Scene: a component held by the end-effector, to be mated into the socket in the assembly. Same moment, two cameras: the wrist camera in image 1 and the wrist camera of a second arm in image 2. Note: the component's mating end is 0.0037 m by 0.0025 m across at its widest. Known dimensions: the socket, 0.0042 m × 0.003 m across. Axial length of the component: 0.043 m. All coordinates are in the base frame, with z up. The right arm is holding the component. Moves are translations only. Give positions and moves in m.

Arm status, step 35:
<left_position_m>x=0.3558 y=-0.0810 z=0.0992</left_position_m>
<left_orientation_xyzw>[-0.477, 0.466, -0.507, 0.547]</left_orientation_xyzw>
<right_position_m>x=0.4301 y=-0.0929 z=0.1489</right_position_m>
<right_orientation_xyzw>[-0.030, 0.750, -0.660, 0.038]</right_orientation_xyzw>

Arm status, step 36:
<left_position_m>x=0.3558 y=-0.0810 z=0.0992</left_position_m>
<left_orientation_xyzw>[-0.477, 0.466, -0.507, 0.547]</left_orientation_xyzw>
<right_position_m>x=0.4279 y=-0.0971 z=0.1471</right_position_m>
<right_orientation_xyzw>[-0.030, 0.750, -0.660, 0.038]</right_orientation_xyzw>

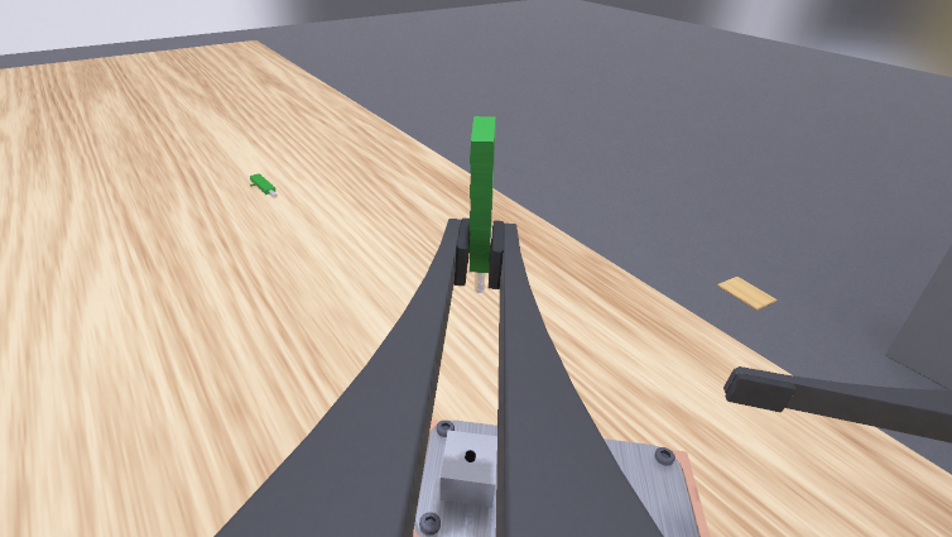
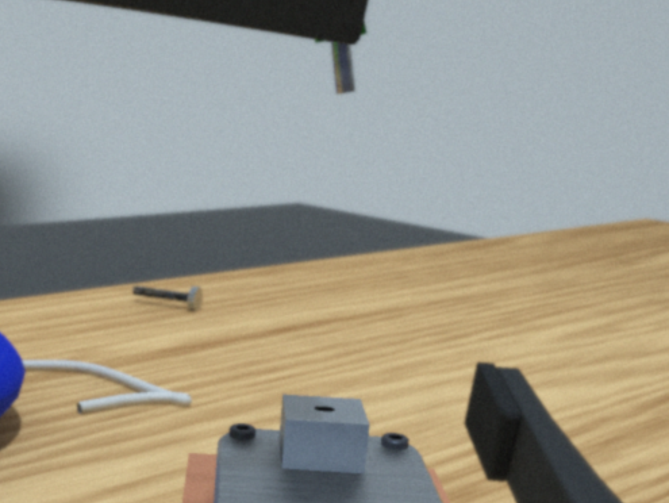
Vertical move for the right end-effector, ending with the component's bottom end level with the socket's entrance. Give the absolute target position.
x=0.4279 y=-0.0971 z=0.0830
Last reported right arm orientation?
[-0.030, 0.750, -0.660, 0.038]
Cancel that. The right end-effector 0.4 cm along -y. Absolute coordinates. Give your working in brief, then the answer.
Now at x=0.4279 y=-0.0971 z=0.1471
Move by x=0.0000 y=-0.0040 z=0.0000
x: 0.4279 + 0.0000 = 0.4279
y: -0.0971 - 0.0040 = -0.1011
z: 0.1471 + 0.0000 = 0.1471
Answer: x=0.4279 y=-0.1011 z=0.1471
